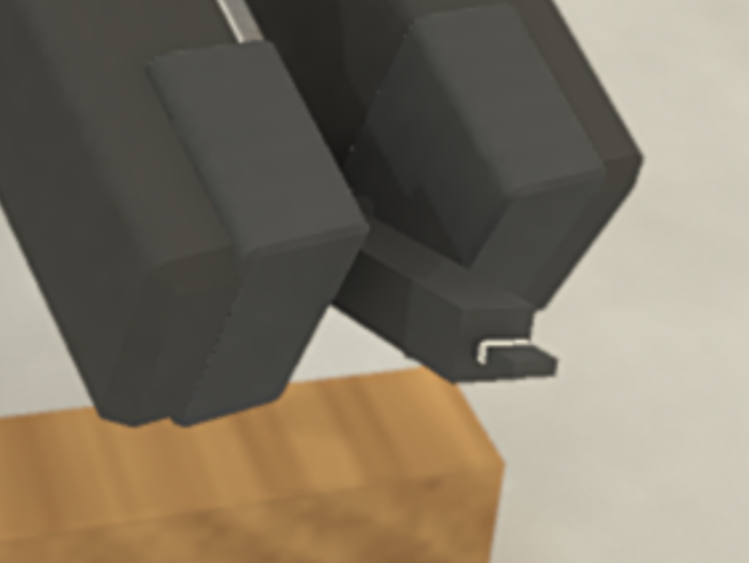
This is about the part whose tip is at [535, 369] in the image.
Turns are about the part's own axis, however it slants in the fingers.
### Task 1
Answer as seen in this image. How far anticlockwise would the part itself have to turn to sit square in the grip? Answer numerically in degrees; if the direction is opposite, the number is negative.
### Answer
12
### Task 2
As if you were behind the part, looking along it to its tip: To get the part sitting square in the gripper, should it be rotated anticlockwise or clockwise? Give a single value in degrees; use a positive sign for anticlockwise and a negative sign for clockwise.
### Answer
-12
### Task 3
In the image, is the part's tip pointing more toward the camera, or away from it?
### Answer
toward
